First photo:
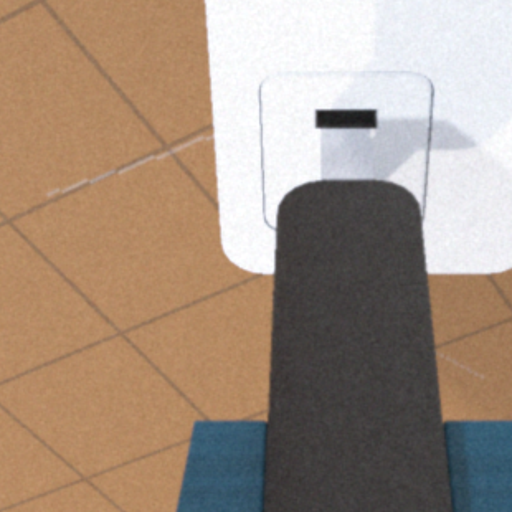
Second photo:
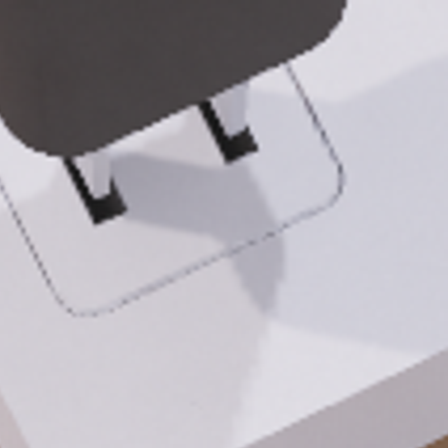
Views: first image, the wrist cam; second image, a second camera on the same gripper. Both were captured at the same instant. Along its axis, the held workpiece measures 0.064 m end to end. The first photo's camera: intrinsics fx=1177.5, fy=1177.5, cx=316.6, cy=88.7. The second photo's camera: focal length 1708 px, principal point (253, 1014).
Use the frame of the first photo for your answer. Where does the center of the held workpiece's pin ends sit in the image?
(344, 169)

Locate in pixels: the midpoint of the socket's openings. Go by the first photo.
(345, 157)

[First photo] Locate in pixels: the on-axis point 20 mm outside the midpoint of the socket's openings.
(348, 266)

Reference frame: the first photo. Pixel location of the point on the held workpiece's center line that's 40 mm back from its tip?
(351, 423)

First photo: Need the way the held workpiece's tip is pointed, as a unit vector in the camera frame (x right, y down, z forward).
[0.00, -0.60, 0.80]

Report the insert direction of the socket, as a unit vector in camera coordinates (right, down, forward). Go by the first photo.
[0.00, -0.60, 0.80]

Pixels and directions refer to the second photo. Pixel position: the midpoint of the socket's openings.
(156, 146)

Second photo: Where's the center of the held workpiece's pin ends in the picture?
(152, 134)

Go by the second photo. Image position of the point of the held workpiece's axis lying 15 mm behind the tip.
(153, 27)

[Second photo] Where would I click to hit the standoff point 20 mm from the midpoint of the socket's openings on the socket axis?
(158, 3)

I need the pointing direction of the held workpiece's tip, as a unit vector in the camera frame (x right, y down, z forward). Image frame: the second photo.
[-0.06, 0.02, 1.00]

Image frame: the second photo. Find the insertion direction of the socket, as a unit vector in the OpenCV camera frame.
[-0.06, 0.03, 1.00]

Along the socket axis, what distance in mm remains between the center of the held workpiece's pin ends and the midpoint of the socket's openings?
2.1 mm

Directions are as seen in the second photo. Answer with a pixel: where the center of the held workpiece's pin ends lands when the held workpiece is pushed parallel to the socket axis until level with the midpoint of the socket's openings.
(152, 147)

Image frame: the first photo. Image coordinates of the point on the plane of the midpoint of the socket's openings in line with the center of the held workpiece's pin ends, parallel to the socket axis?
(344, 158)

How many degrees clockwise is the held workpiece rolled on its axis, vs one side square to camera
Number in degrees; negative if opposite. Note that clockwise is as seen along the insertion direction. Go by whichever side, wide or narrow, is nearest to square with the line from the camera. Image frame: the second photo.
-27.1

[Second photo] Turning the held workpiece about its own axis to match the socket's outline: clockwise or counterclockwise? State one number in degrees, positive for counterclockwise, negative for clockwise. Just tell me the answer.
0.0

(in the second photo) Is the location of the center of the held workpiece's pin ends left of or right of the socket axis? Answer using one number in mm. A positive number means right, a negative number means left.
-0.3
